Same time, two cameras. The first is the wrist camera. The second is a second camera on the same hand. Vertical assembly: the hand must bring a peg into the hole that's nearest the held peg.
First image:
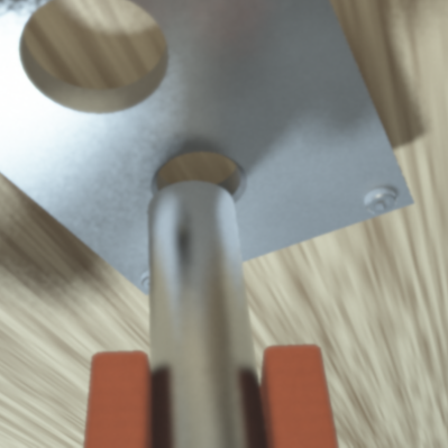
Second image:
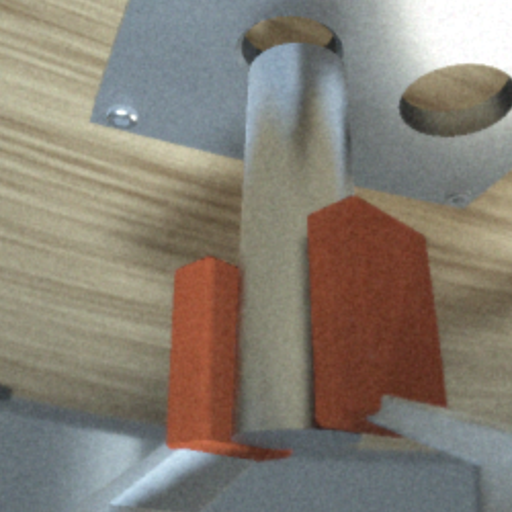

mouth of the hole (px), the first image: (199, 185)
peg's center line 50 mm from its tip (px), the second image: (297, 400)
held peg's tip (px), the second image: (298, 75)
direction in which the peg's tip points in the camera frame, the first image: [-0.05, -0.74, 0.67]
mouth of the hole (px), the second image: (289, 53)
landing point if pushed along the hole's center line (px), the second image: (298, 49)
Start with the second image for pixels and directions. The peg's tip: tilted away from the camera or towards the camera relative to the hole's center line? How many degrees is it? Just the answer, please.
0.0°
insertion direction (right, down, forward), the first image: [-0.05, -0.74, 0.67]
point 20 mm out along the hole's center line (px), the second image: (288, 158)
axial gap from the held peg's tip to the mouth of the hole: 5.5 mm
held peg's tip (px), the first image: (190, 209)
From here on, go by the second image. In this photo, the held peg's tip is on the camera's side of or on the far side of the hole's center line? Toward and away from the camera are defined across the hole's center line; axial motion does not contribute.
camera's side
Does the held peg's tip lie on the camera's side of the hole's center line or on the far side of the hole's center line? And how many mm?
camera's side, 1.2 mm
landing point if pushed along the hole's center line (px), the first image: (188, 186)
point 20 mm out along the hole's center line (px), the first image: (207, 279)
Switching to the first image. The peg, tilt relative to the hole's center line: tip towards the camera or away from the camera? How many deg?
0.0°
